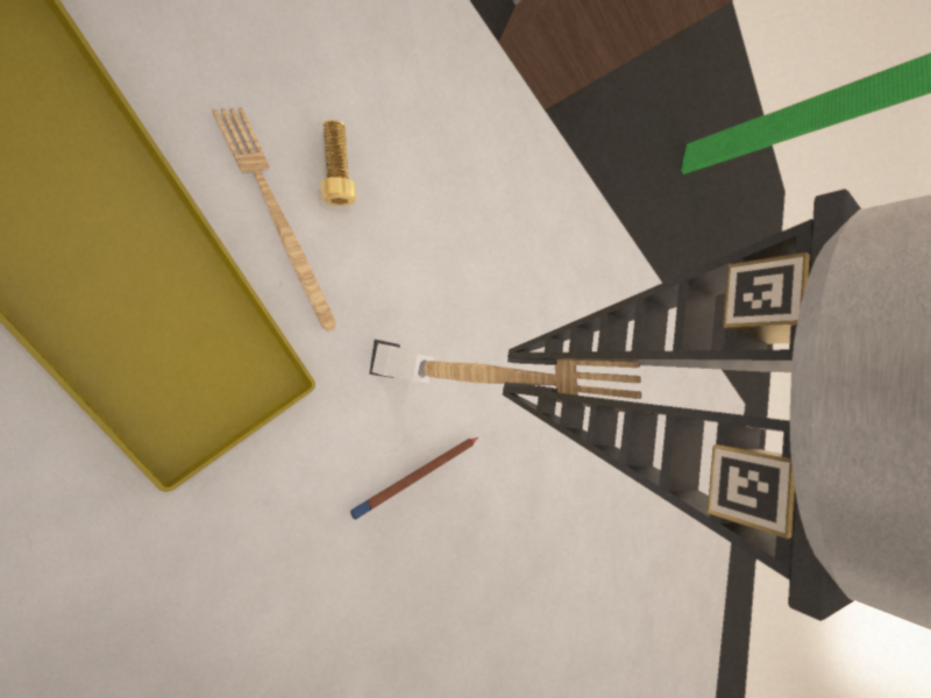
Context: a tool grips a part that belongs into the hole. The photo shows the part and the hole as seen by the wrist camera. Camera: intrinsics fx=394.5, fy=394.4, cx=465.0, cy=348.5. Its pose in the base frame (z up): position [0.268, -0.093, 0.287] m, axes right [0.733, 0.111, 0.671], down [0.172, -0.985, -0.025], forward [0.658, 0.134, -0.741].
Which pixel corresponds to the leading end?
(426, 368)

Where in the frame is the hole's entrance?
(423, 368)

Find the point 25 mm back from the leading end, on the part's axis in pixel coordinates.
(446, 370)

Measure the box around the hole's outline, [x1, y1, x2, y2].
[417, 359, 428, 377]

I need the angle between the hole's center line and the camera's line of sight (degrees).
35.8

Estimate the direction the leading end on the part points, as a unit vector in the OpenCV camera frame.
[-0.56, 0.00, 0.83]

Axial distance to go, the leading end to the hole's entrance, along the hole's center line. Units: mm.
17.9 mm

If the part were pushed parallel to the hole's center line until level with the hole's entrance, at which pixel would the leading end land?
(412, 365)

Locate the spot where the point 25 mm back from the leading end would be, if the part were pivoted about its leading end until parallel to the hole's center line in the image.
(450, 374)

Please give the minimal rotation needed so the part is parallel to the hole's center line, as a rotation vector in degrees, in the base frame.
[4, 8, 1]

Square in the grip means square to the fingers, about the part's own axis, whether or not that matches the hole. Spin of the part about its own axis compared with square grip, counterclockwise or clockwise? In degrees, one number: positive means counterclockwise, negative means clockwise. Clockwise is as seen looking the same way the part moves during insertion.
14.8

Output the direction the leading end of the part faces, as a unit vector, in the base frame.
[0.14, 0.05, -0.99]

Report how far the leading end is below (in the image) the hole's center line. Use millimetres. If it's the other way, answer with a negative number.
-0.6

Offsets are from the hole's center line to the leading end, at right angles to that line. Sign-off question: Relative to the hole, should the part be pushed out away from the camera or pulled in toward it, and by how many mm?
Out away from the camera, 10.2 mm

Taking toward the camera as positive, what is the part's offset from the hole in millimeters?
10.2 mm

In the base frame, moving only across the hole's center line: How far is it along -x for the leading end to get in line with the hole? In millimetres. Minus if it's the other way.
-10.2

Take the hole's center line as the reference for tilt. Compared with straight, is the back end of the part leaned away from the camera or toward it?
Toward the camera

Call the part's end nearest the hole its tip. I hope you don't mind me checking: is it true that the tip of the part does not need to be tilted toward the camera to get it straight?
No

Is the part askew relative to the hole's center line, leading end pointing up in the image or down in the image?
down

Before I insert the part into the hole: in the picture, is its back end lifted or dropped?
Lifted

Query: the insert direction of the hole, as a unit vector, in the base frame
[0.00, 0.13, -0.99]

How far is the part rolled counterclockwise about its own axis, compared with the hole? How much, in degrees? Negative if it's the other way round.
14.8

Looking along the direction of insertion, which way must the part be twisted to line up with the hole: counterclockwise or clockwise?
clockwise
